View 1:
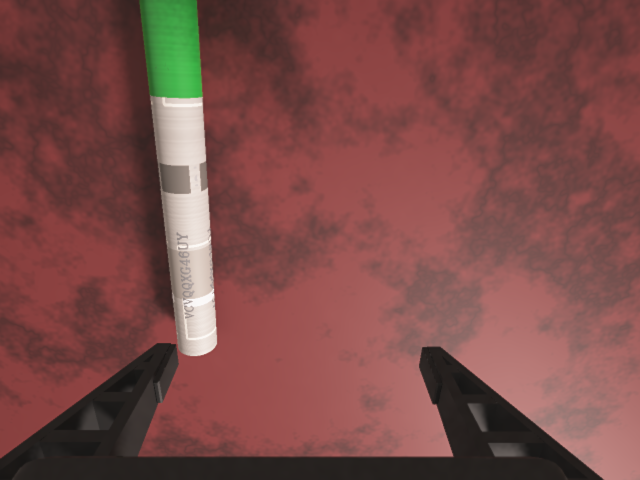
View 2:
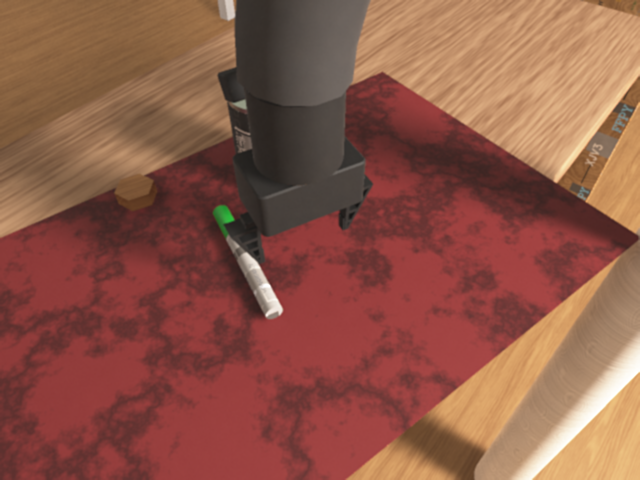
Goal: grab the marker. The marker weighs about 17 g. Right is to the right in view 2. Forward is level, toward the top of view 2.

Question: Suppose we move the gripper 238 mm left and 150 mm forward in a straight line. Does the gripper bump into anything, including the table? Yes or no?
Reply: No
